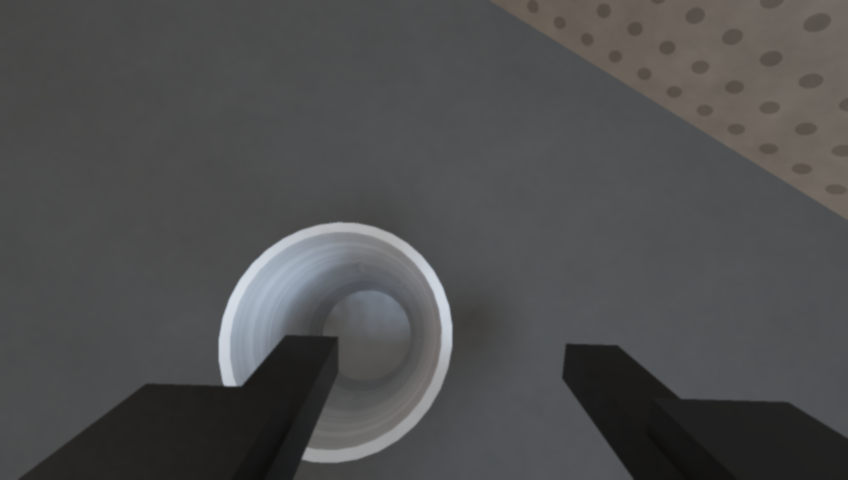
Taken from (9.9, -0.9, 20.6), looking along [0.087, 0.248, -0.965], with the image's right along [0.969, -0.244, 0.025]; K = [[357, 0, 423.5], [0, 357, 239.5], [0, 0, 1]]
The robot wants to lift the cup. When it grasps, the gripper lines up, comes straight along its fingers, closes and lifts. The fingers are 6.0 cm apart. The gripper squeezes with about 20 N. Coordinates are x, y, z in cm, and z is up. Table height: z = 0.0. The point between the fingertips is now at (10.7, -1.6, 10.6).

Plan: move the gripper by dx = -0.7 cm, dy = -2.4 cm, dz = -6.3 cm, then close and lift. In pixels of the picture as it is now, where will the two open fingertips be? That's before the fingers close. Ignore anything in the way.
(363, 409) and (506, 413)

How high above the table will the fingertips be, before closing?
4.3 cm

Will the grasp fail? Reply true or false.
true

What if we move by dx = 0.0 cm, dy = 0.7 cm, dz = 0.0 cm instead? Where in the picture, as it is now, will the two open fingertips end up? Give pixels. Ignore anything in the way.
(334, 325) and (553, 332)

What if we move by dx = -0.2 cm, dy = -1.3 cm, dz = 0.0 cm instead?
(340, 408) and (572, 415)

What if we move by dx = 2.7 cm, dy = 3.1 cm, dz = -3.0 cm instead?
(411, 246) and (570, 251)
